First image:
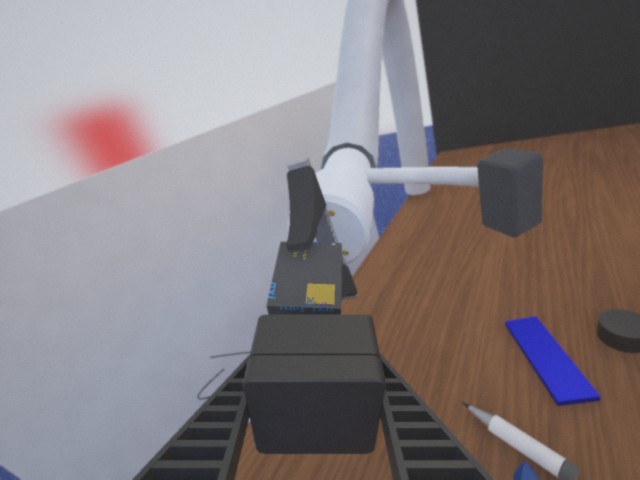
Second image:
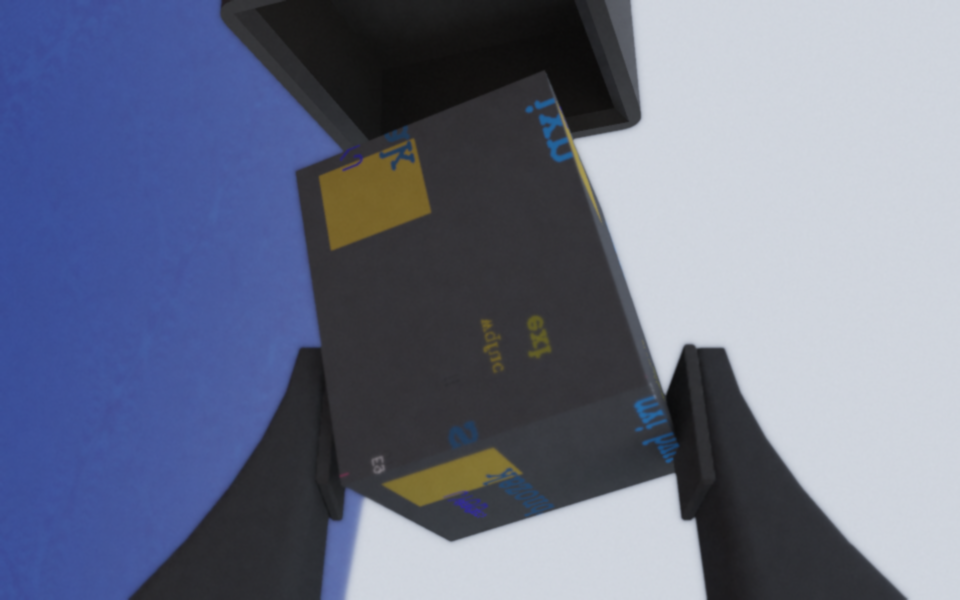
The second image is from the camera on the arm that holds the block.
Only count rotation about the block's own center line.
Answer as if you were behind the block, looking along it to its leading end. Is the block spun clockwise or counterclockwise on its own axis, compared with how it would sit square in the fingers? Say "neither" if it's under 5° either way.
Counterclockwise
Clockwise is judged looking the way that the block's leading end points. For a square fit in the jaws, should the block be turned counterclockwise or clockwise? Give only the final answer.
Clockwise
